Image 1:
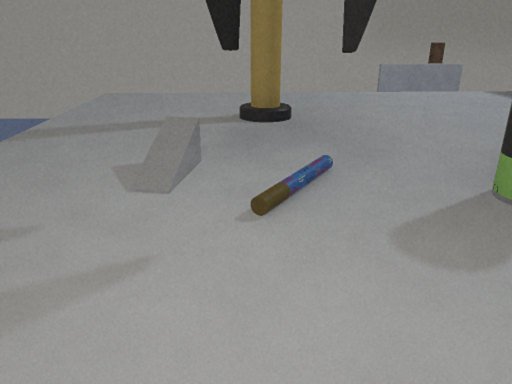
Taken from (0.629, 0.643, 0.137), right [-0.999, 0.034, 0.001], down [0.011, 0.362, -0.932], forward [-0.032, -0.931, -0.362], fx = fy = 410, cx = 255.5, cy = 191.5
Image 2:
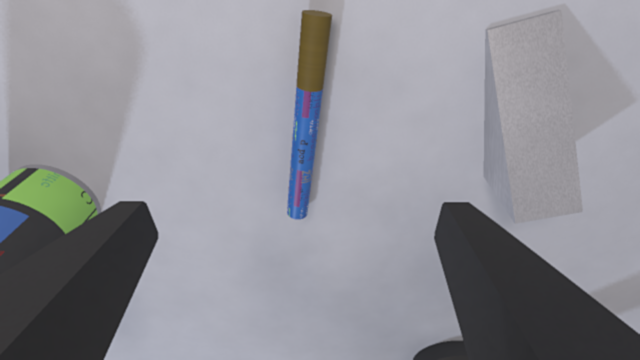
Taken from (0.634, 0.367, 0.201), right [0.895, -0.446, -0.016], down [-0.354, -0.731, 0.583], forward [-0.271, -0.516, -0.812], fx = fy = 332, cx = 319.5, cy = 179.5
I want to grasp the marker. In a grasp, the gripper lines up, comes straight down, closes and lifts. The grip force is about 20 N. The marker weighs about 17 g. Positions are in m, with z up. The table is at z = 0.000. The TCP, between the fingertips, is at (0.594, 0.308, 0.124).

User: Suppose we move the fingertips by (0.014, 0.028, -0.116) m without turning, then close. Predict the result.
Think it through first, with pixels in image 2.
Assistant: Open fingertips: (225, 31) and (391, 30)
Their height above the table: 0.008 m
Way in: clear.
The fingers overlap it by 0.008 m from their tips.
Width at the pads: 0.016 m
Once gripped, the pads press on it head-on.
Weight: about 17 g
Center of mass: (305, 131), 0.061 m horizontally from the middle of where it's gripped
The pads can hold that.
Answer: It's held firmly, and lifts cleanly.
